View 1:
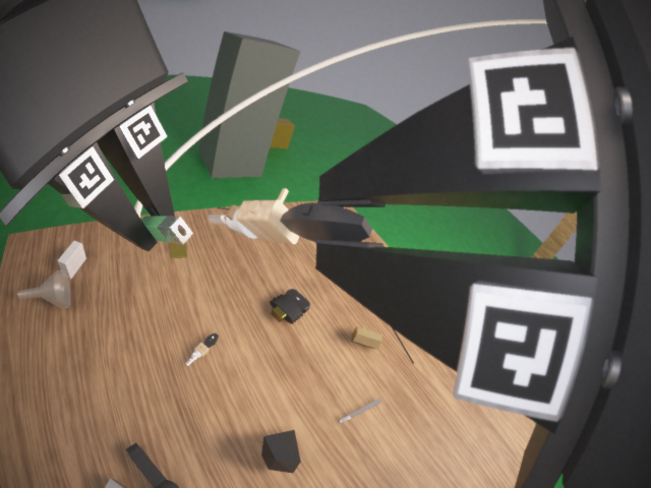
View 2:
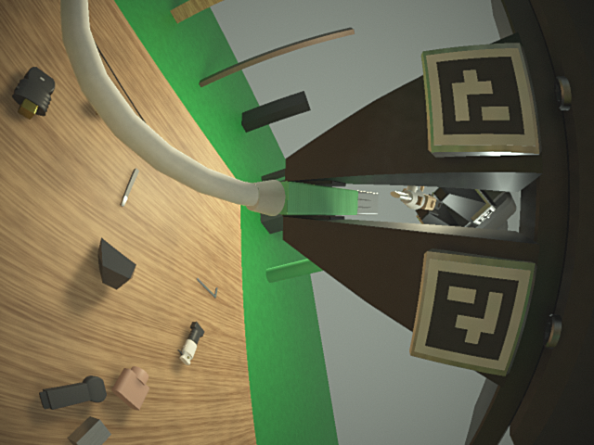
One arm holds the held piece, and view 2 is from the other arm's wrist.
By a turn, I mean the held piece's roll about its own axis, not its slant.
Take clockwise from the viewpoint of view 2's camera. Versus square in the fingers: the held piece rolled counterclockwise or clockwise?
counterclockwise

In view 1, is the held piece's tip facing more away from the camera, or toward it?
away

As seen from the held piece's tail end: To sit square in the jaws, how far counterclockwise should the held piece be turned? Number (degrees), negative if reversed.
+31

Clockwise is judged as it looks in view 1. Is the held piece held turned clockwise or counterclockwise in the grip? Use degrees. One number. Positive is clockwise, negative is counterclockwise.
+31

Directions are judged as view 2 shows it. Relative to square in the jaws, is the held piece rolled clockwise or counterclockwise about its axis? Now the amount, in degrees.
31° counterclockwise
